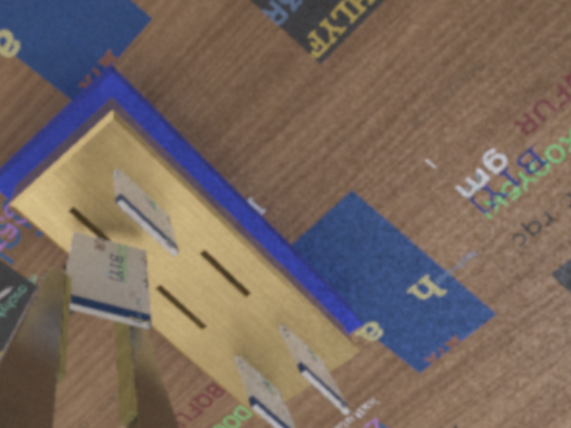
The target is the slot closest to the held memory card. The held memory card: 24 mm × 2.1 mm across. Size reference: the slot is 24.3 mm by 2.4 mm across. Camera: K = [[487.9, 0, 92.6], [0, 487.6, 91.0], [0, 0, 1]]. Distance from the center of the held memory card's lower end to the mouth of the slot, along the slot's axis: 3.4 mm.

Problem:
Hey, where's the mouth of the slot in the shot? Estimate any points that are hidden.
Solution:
(97, 232)
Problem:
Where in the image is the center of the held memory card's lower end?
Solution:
(109, 243)
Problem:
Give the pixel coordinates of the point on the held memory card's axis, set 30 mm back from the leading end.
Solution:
(105, 309)
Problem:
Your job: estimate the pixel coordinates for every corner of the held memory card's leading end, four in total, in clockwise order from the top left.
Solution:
(73, 231), (146, 249), (144, 255), (72, 236)
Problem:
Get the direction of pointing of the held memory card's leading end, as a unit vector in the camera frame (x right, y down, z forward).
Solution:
[0.06, -0.28, 0.96]
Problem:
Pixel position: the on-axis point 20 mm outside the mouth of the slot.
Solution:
(97, 271)
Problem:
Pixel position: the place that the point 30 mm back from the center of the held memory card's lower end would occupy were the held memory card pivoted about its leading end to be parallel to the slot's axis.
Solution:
(112, 310)
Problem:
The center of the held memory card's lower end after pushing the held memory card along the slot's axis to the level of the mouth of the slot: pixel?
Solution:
(108, 237)
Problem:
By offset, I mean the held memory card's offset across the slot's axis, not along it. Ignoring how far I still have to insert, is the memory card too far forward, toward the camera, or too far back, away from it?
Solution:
It's too far back.
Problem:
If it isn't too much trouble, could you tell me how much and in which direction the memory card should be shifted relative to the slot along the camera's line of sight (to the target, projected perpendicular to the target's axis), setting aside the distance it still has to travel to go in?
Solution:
2.0 mm toward the camera
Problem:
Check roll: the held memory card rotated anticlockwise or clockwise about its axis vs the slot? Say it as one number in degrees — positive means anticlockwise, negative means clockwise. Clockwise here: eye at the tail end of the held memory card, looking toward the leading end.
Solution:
31
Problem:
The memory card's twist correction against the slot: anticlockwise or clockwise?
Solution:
The twist correction is clockwise.
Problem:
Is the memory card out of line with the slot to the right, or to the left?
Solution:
right
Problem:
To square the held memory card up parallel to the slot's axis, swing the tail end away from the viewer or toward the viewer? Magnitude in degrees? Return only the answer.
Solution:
Away, 1°
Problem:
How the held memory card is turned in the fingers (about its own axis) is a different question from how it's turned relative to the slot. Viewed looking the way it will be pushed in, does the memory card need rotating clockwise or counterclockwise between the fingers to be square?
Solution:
clockwise
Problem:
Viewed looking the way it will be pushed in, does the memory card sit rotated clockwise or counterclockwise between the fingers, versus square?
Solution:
counterclockwise
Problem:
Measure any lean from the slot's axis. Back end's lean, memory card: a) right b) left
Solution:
b
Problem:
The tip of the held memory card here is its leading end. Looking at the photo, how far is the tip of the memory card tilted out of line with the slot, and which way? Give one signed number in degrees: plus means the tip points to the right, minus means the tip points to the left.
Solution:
3°
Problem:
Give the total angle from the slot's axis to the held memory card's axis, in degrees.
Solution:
4°
